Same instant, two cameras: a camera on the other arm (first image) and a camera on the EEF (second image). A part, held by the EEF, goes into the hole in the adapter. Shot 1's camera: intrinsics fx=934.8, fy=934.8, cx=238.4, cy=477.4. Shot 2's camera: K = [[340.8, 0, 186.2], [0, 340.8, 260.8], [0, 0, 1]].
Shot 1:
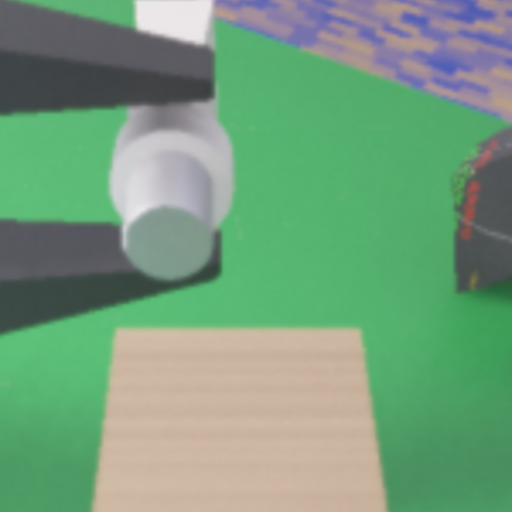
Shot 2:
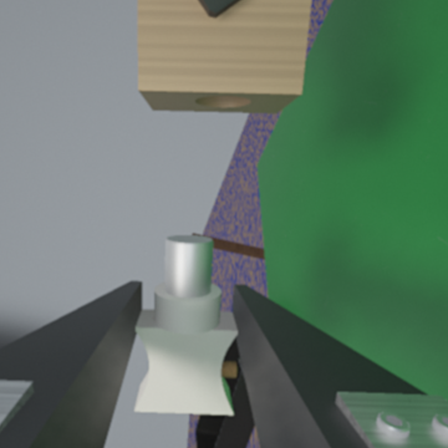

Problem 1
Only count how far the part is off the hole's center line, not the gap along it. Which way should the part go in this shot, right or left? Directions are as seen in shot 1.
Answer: It should go right.
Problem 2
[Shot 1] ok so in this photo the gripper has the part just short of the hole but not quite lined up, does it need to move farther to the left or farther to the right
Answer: farther to the right
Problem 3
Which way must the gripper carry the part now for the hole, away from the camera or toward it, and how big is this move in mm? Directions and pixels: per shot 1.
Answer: Away from the camera, 10.1 mm.
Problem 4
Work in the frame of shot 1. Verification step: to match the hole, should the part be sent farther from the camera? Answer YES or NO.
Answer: YES
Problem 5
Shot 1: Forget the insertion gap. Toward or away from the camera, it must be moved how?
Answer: Away from the camera
